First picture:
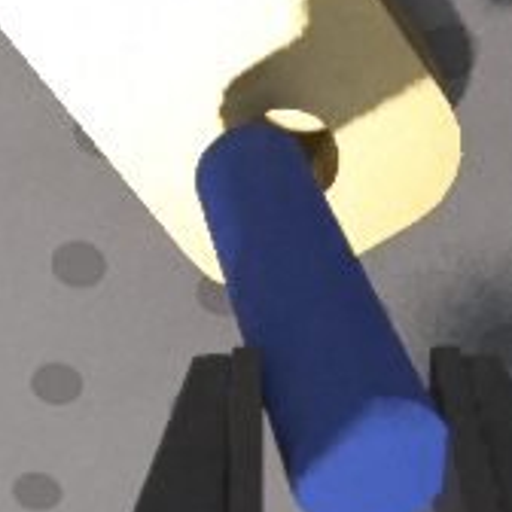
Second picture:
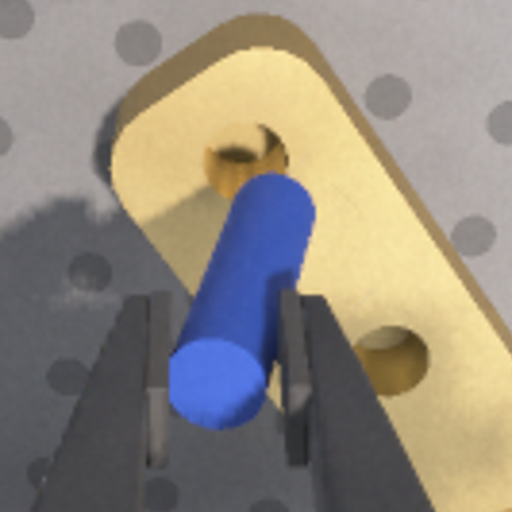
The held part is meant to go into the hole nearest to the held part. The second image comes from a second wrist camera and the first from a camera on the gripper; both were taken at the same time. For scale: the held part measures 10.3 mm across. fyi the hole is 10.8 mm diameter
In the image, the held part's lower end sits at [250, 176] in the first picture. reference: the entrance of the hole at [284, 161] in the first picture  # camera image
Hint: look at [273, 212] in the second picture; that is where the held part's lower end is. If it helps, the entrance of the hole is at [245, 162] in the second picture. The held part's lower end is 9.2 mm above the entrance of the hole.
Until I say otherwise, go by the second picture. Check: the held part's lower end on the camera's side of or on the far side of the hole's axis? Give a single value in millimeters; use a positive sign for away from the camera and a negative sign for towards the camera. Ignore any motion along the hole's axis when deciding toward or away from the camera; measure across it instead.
3.1

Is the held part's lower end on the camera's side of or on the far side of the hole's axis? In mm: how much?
Far side, 3.1 mm

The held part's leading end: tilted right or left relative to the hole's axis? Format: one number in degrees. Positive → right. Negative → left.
10.2

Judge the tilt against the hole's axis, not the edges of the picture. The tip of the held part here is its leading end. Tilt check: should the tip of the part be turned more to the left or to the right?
left

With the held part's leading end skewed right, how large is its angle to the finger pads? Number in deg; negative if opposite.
10.2

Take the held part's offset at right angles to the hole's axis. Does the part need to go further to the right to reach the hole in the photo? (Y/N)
N

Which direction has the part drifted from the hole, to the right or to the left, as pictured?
It has drifted to the right.
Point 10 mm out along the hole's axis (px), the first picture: [286, 208]
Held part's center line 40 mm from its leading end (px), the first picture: [362, 444]
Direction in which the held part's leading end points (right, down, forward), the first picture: [-0.18, -0.46, 0.87]
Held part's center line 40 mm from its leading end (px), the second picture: [219, 373]
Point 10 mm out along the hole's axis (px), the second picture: [247, 193]
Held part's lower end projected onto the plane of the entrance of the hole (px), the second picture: [270, 183]
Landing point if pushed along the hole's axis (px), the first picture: [251, 134]
